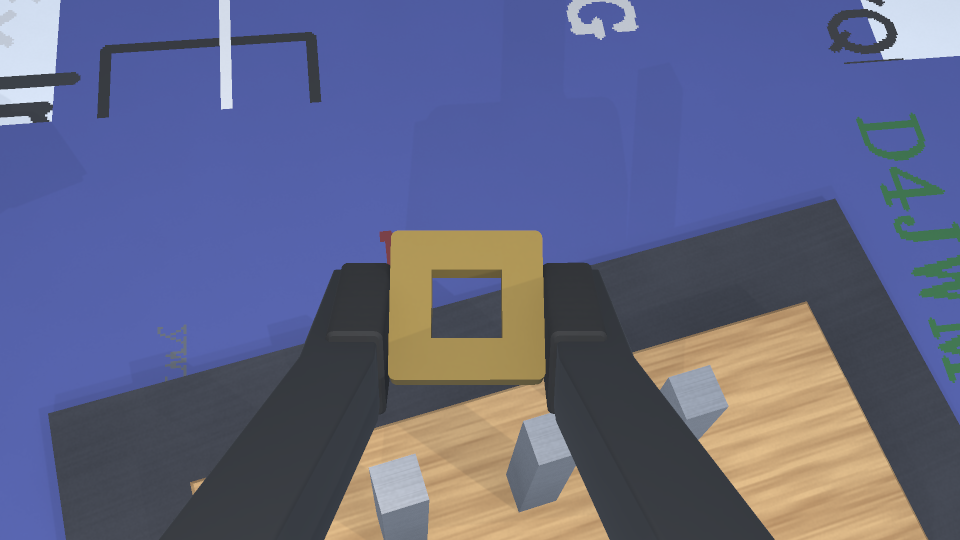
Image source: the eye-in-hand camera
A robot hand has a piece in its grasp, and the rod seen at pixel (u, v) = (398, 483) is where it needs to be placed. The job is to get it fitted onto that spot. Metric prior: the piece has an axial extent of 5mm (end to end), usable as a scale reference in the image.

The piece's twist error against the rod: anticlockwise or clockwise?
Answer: The twist error is clockwise.

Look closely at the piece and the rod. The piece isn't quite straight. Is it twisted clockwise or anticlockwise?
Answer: clockwise

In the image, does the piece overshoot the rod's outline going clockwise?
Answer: Yes.

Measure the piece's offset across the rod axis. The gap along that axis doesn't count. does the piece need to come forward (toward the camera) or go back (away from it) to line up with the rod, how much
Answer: forward, 14 mm

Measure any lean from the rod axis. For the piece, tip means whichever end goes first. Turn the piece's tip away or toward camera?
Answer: toward

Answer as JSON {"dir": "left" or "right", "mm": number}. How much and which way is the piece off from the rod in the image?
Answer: {"dir": "right", "mm": 11}
